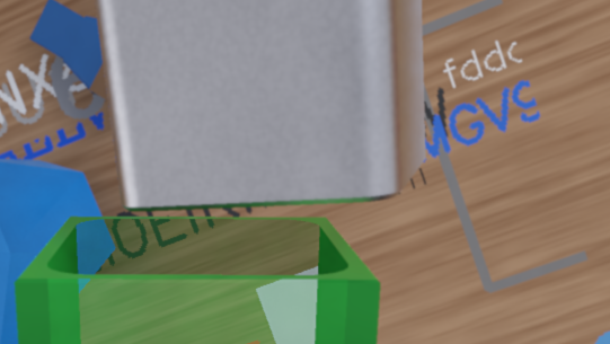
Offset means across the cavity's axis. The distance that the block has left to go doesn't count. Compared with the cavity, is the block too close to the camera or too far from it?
Too close
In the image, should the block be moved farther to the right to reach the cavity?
No
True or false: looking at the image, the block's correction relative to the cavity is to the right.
False
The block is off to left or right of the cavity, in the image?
Right
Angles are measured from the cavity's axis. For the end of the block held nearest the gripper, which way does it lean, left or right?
left
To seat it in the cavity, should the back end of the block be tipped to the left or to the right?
right
